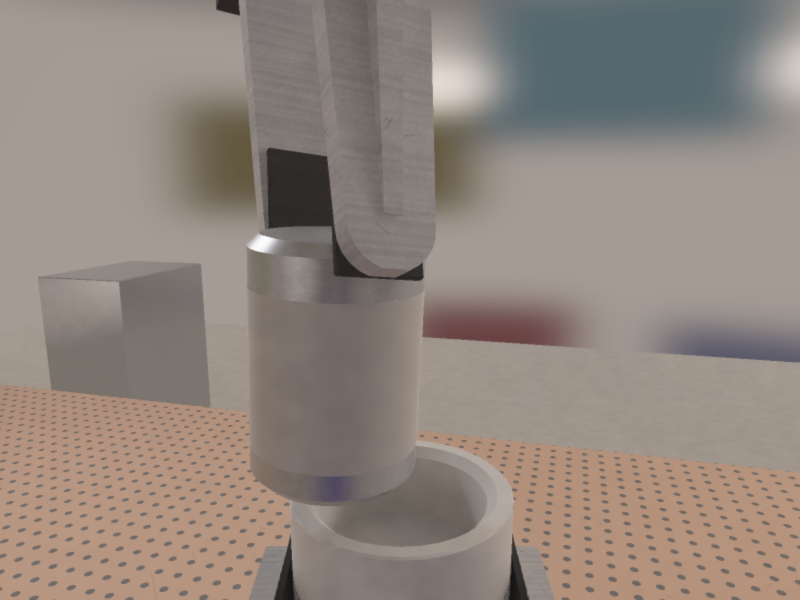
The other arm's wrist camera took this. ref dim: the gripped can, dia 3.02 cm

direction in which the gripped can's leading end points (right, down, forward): [-0.04, 0.97, 0.23]
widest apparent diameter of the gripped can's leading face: 142 px
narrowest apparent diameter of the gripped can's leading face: 69 px
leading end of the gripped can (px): (333, 467)
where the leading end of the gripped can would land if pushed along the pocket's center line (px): (334, 510)
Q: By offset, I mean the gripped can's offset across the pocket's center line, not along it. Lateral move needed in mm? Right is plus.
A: 13.1 mm
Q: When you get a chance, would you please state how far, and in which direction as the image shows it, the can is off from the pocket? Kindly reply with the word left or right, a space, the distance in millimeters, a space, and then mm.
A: left 13.1 mm
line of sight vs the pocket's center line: 60°
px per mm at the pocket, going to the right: 4.9
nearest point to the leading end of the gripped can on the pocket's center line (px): (401, 447)
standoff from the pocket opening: 9.0 mm
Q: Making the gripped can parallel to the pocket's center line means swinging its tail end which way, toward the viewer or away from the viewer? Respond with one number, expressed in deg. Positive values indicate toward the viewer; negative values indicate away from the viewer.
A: 0
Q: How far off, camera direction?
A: 7.5 mm too close to the camera.
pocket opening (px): (401, 488)
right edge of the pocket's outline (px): (485, 485)
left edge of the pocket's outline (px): (316, 490)
